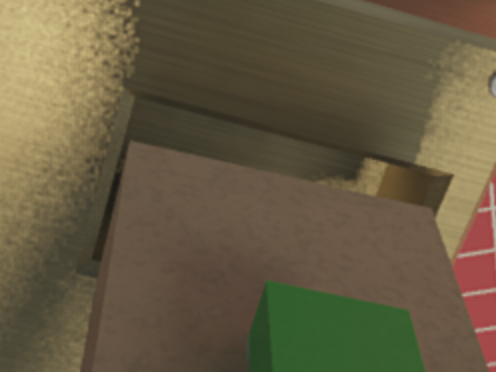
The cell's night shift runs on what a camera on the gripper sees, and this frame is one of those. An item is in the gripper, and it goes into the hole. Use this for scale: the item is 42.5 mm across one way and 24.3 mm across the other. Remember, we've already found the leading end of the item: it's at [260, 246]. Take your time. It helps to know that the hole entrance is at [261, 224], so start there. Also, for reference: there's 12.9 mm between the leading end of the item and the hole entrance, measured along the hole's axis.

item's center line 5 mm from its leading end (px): [262, 266]
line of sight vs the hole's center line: 31°
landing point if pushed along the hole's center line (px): [257, 201]
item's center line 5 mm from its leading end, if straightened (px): [262, 266]
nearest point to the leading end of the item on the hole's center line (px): [264, 270]
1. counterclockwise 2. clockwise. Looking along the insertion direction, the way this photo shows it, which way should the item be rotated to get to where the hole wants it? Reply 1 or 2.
2
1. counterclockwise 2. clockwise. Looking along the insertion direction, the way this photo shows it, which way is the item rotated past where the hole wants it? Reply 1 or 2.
1
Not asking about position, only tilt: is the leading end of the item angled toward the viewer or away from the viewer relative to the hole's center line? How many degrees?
0°
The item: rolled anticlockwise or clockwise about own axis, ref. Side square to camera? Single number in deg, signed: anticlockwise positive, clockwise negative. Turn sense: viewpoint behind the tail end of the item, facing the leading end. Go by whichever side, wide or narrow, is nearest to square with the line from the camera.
-19
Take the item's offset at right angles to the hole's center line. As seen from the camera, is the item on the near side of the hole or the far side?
near
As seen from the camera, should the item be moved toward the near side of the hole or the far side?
far
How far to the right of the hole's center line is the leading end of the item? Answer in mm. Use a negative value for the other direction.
0
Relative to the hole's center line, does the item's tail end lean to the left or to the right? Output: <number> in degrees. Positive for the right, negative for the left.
0
